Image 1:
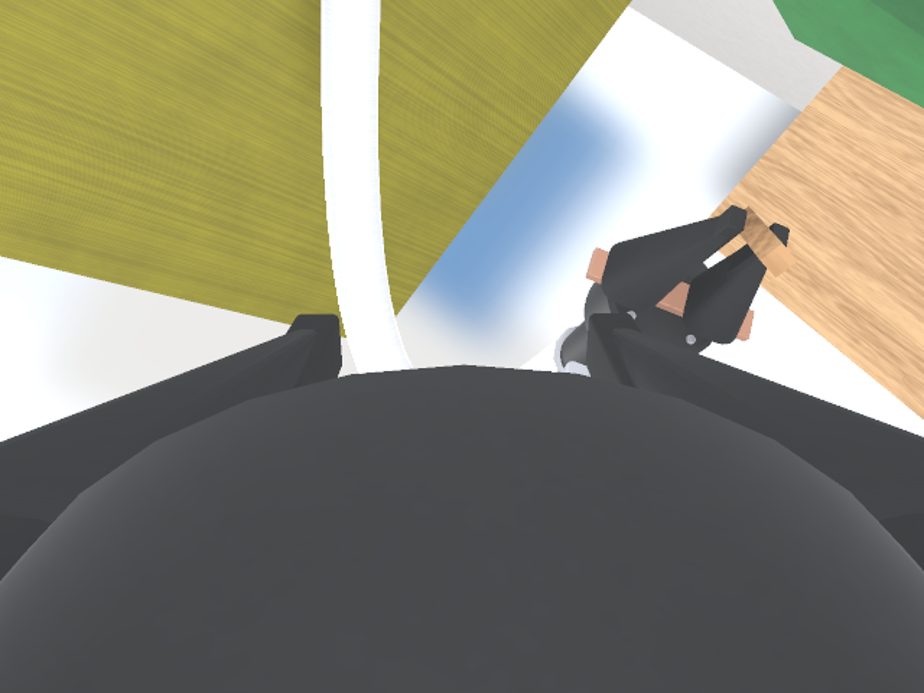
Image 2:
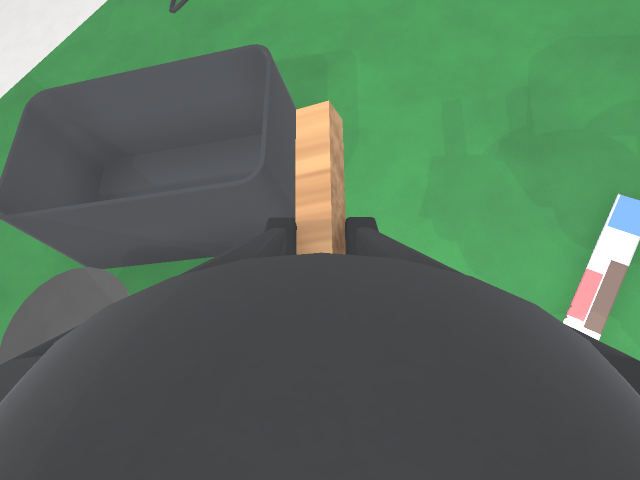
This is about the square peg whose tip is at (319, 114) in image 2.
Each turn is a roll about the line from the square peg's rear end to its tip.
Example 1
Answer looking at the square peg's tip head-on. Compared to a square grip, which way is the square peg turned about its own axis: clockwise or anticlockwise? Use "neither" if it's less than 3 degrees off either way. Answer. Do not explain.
clockwise
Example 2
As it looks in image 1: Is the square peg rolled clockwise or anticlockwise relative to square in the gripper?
clockwise
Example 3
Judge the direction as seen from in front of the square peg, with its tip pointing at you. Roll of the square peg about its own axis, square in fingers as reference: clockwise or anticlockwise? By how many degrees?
clockwise, 24 degrees
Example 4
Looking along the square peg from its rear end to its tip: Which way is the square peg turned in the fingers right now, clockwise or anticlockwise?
anticlockwise
